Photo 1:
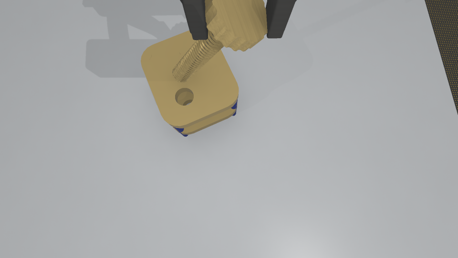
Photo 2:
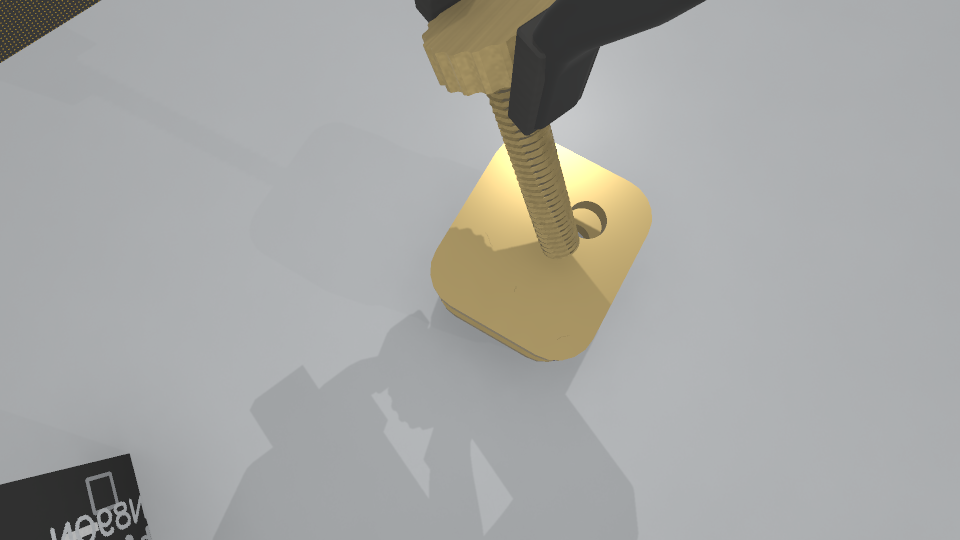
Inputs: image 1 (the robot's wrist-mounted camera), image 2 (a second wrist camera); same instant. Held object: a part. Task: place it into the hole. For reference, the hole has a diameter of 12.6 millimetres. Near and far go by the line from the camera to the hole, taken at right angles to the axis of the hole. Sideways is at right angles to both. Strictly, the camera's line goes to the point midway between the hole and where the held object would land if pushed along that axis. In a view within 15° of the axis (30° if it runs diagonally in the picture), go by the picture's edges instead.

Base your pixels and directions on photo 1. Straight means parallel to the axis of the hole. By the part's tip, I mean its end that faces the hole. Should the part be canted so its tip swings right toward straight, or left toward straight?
Right
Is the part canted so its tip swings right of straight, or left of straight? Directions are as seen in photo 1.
Left
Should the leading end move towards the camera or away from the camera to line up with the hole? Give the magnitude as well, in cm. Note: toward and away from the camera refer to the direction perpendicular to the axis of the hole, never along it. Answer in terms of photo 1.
1.3 cm towards
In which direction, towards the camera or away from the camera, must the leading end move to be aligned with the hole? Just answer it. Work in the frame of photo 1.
Towards
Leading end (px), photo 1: (180, 74)
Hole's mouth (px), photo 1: (184, 96)
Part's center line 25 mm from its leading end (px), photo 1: (196, 57)
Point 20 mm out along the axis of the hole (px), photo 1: (177, 84)
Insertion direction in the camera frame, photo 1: [0.00, 0.21, 0.98]
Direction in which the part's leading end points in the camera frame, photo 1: [-0.54, 0.18, 0.82]
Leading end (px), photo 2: (560, 245)
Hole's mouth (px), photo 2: (587, 219)
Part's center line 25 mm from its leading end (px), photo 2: (542, 184)
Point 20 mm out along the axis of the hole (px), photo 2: (603, 197)
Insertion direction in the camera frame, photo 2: [0.00, 0.21, 0.98]
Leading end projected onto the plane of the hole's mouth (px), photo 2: (557, 249)
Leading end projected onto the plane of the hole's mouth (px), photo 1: (182, 77)
